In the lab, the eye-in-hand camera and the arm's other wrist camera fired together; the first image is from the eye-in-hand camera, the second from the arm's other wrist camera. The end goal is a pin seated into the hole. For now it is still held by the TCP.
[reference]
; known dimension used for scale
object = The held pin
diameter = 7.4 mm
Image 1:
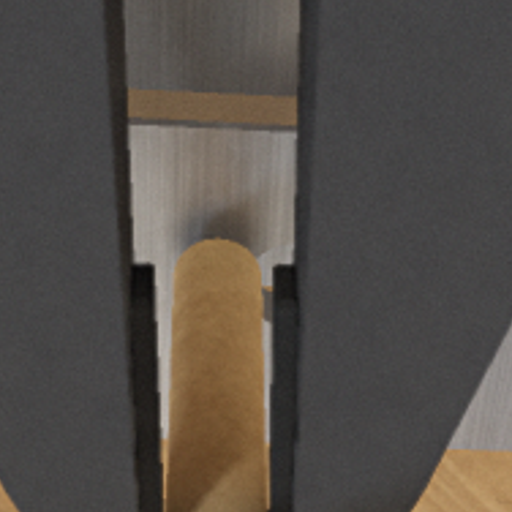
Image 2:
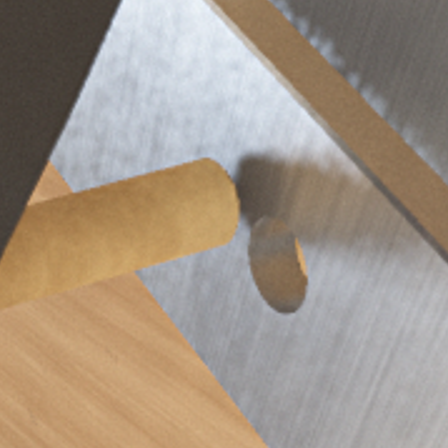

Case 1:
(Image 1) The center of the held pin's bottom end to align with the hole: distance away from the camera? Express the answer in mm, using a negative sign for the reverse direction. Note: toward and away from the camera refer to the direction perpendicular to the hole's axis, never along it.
2.9
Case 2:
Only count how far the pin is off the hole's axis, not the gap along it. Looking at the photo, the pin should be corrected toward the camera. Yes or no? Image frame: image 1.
No
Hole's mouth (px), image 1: (293, 286)
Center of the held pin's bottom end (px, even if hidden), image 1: (217, 275)
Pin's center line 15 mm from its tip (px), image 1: (217, 384)
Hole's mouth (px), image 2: (277, 265)
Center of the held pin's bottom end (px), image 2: (217, 200)
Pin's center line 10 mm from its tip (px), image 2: (113, 229)
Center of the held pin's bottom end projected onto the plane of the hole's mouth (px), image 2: (240, 193)
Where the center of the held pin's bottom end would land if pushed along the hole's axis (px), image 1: (217, 259)
